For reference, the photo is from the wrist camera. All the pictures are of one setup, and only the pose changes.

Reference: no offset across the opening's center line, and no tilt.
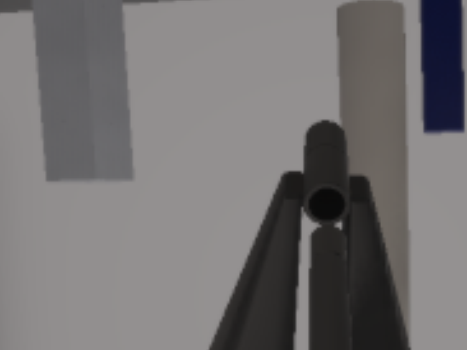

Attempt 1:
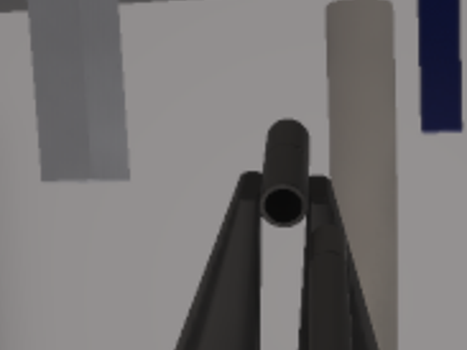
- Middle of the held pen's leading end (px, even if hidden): [327, 238]

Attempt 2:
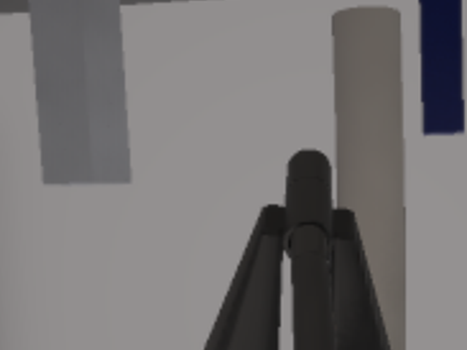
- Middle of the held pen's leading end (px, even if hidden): [308, 238]

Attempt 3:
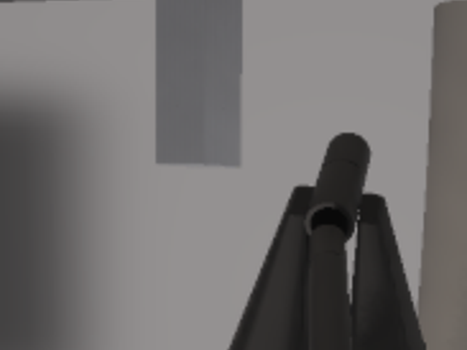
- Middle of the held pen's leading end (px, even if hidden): [327, 238]

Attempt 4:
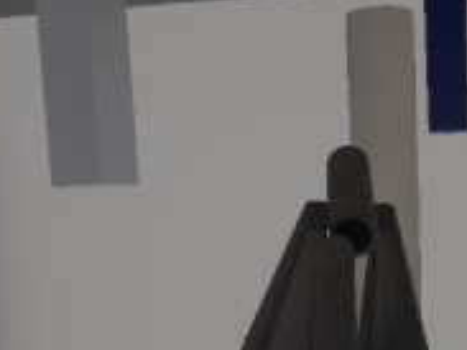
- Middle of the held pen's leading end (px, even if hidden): [335, 248]

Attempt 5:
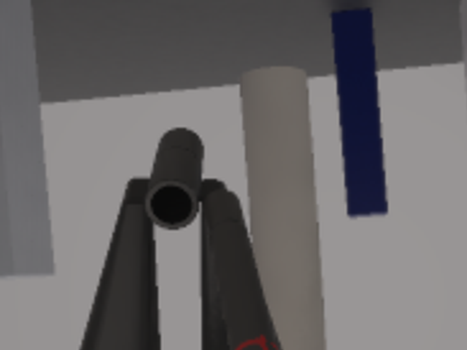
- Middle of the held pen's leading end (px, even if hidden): [221, 203]

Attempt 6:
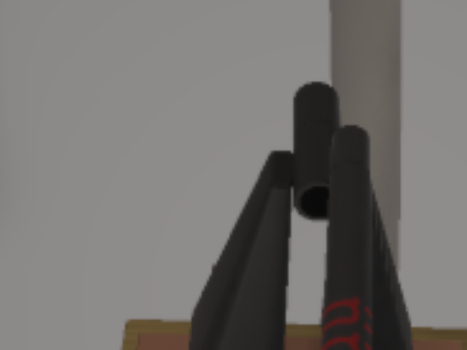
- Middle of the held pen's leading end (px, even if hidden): [350, 138]

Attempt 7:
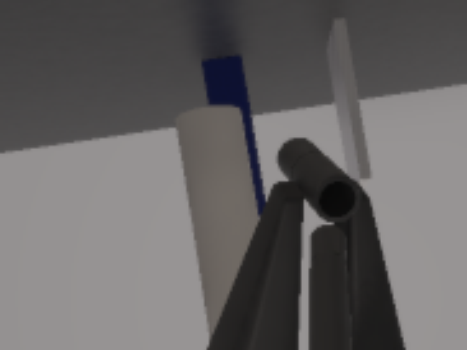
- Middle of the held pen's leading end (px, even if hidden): [327, 238]
